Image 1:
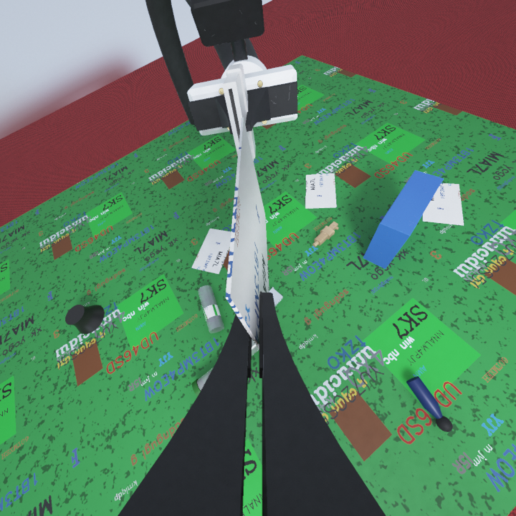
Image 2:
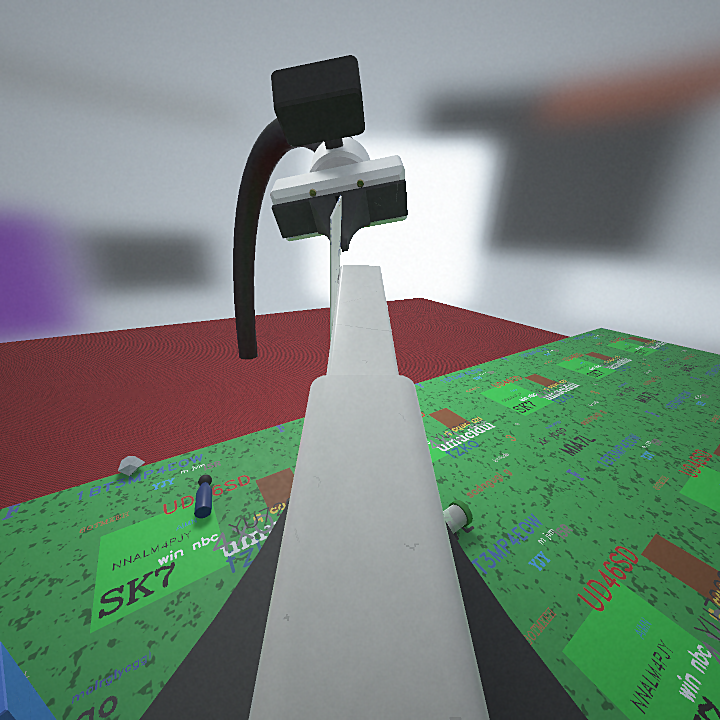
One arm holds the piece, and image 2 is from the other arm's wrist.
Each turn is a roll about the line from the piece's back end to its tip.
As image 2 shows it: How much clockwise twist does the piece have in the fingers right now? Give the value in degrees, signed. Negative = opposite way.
12.6

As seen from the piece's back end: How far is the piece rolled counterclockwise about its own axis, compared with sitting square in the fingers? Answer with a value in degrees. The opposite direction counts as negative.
12.6
